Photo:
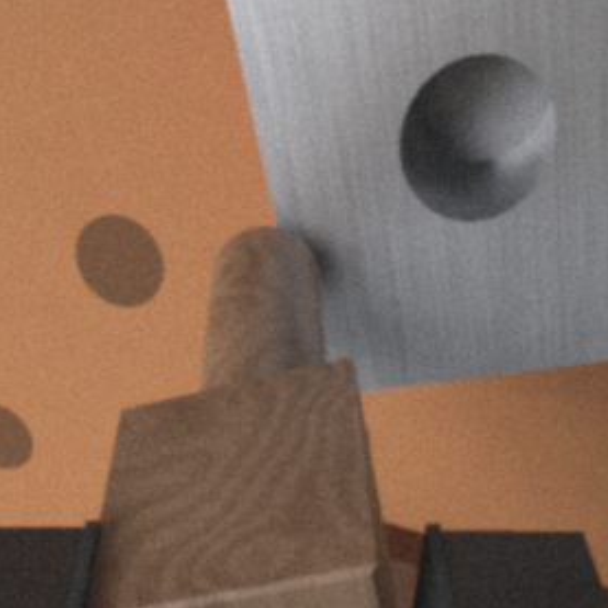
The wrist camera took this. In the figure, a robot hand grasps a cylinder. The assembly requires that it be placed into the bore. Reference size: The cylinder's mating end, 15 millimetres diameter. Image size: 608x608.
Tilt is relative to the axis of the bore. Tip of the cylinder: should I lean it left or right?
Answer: Right.

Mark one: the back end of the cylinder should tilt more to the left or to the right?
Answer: left

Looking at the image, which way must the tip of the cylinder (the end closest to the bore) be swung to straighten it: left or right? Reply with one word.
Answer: right

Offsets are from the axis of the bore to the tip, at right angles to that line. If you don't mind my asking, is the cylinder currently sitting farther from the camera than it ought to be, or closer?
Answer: farther

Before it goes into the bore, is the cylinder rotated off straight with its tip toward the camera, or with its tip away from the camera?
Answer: It's rotated with its tip away from the camera.

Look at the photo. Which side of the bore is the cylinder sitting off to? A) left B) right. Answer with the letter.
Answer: A

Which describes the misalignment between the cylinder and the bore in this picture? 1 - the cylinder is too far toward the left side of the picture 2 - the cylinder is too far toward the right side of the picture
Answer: 1
